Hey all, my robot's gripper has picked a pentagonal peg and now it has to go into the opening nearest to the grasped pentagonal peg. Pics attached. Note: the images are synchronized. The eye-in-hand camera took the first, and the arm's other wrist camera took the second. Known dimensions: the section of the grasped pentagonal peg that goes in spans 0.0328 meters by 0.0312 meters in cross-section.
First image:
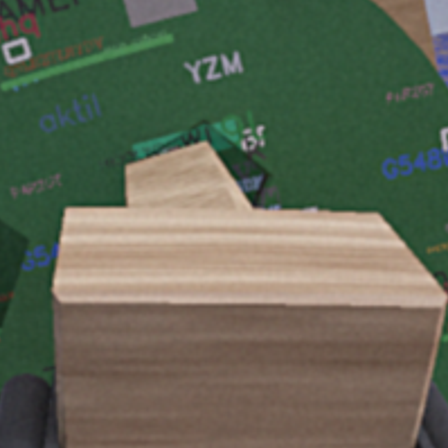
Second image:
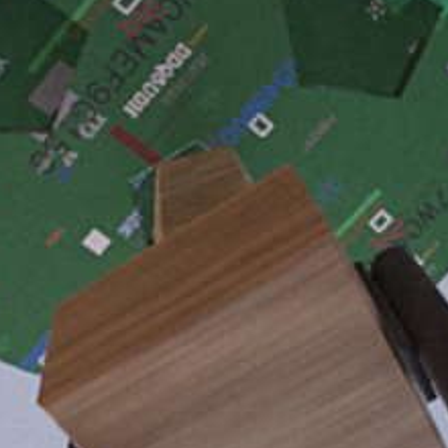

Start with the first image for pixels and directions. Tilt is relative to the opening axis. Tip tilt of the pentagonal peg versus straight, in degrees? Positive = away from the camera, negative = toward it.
-2.1°
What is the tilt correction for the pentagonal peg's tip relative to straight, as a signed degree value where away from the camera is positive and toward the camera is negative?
+2.1°
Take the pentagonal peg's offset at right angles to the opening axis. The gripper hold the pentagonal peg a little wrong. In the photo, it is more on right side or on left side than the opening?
Left side
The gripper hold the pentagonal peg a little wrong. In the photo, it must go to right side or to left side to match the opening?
Right side
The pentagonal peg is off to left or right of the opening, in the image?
Left
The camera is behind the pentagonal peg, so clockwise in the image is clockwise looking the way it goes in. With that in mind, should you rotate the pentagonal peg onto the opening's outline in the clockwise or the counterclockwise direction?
Rotate it in the counterclockwise direction.
